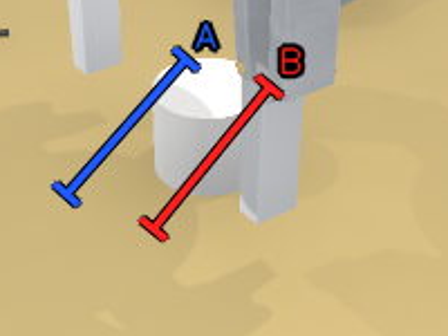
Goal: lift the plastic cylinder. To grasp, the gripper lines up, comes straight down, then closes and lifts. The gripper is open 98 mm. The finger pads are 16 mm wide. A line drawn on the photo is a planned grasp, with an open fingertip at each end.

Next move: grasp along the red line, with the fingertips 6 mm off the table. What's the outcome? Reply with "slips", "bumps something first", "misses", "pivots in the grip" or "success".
success
